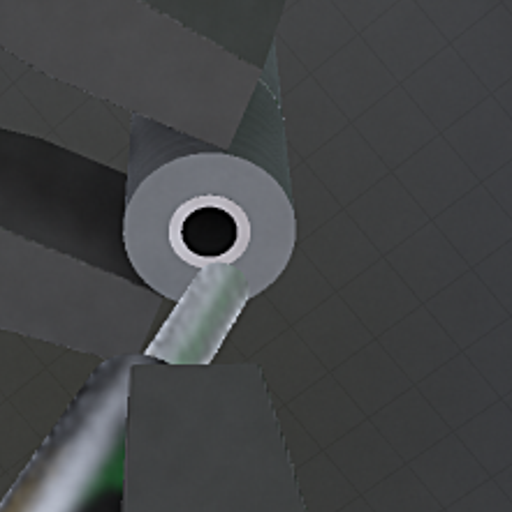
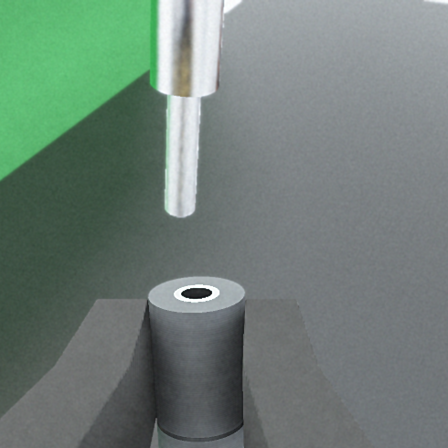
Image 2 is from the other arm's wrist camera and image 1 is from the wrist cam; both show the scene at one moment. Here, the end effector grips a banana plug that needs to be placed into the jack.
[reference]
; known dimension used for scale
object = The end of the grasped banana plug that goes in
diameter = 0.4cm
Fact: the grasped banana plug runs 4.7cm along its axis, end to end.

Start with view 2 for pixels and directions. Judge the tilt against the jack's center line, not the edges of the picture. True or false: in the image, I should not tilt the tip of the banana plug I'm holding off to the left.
True
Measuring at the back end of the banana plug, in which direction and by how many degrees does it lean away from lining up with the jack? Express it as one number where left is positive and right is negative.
-4°
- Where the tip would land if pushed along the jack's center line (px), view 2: (183, 292)
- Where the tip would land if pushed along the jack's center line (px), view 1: (222, 213)
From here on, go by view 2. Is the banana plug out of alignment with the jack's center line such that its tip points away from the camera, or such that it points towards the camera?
Away
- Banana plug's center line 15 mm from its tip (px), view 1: (159, 386)
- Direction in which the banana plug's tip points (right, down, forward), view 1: [0.30, -0.46, 0.83]
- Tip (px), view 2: (179, 212)
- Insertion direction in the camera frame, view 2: [0.01, 0.94, 0.35]
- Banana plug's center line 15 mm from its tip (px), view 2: (183, 106)
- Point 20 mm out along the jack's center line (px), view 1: (212, 361)
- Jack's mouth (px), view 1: (209, 231)
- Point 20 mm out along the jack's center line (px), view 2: (190, 149)
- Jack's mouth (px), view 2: (196, 293)
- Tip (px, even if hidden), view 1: (224, 283)
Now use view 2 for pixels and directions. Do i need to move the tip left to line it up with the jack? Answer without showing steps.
No
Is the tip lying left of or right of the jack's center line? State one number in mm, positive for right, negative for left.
-1.8
